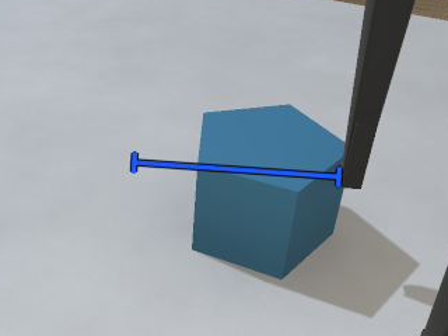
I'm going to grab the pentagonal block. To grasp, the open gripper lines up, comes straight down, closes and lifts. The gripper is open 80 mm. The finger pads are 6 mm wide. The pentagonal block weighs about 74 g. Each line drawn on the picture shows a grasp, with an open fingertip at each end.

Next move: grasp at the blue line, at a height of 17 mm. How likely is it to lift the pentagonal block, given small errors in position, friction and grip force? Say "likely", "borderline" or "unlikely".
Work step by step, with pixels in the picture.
Open fingertips: (134, 162) and (338, 176)
Way in: clear.
The fingers overlap it by 23 mm from their tips.
Width at the pads: 44 mm
Once gripped, the pads press on it about 20° from head-on.
Weight: about 74 g
Center of mass: (261, 186), 13 mm horizontally from the middle of where it's gripped
The pads can hold that.
Answer: likely
